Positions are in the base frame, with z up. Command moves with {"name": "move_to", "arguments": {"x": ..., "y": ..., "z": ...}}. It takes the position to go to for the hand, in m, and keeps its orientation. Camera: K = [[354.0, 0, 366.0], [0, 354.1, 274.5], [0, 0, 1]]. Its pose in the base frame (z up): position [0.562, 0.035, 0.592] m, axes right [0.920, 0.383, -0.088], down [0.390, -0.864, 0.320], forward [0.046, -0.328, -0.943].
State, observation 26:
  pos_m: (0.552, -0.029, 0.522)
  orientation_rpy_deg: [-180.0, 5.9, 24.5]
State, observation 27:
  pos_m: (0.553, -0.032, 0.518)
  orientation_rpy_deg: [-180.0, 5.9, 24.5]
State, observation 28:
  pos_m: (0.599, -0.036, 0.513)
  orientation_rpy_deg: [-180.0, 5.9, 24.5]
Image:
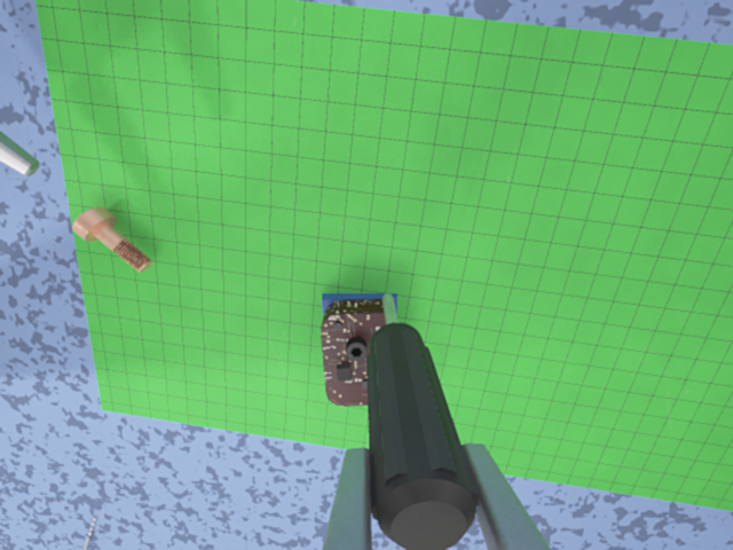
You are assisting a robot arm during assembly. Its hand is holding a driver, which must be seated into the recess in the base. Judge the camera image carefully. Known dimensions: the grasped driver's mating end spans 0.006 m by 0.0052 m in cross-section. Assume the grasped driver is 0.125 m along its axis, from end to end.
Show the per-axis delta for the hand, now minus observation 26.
(0.047, -0.007, -0.009)

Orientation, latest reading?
[-180.0, 5.9, 24.5]

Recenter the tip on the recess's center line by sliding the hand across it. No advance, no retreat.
{"name": "move_to", "arguments": {"x": 0.597, "y": -0.077, "z": 0.515}}
